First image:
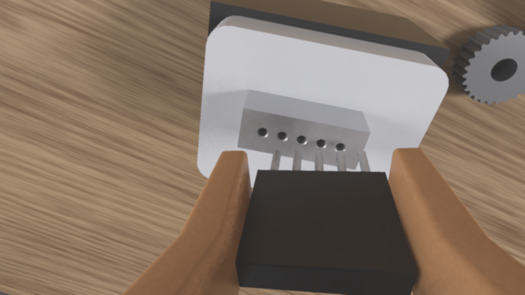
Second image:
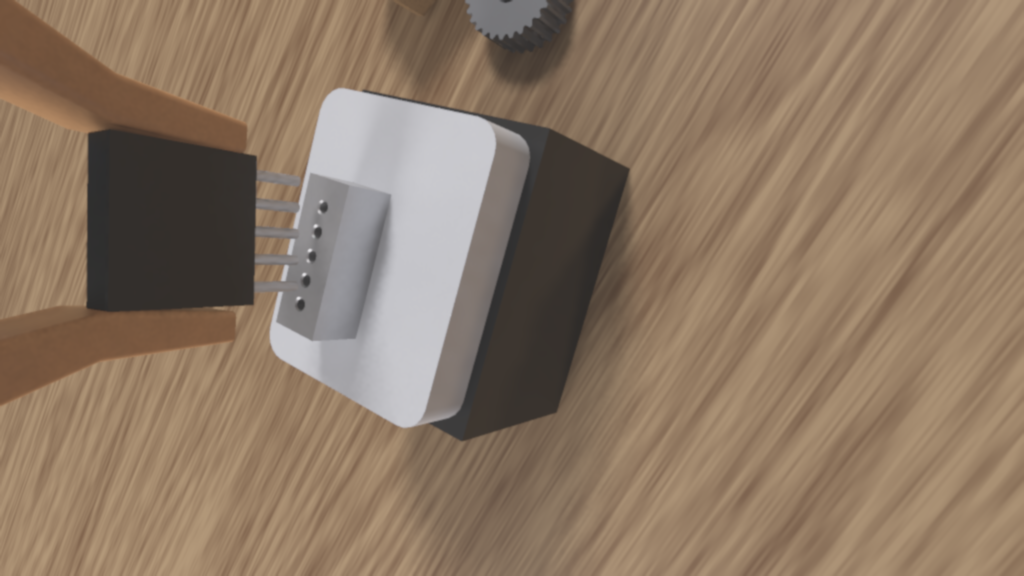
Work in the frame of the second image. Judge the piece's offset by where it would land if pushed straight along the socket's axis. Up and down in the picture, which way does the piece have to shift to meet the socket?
Down

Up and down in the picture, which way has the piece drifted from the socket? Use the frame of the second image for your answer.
Up

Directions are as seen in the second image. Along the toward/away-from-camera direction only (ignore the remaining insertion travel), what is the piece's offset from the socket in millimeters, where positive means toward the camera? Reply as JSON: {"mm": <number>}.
{"mm": 0.8}

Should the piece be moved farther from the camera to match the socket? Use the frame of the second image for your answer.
Yes

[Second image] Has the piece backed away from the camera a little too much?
No

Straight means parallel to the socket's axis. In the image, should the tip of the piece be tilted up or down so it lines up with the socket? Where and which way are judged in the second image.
down

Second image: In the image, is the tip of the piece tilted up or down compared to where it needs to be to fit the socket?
up

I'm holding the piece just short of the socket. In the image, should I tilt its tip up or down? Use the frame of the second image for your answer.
Down

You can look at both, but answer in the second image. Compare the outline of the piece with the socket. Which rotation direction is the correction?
Clockwise
